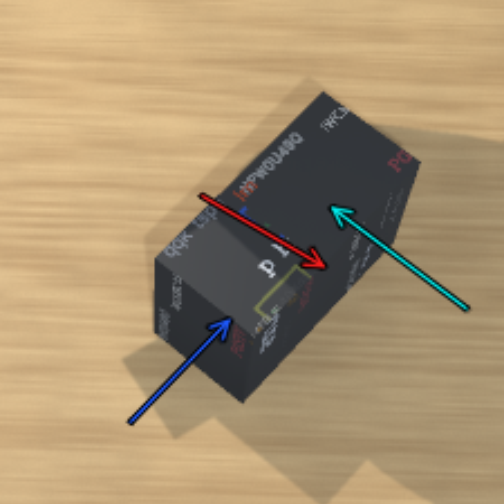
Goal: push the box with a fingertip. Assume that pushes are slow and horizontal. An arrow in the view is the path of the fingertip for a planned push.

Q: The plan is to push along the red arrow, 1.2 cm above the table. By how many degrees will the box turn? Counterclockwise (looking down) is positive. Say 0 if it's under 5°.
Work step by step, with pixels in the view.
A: The push goes from [201, 195] to [323, 265].
In the view, it goes mostly right.
The center of mass is at [282, 249]. Projected to the push's height, it's at [277, 272].
The push's line passes above the center of mass.
Pushing right, above the center of mass, turns it clockwise.
Answer: -38
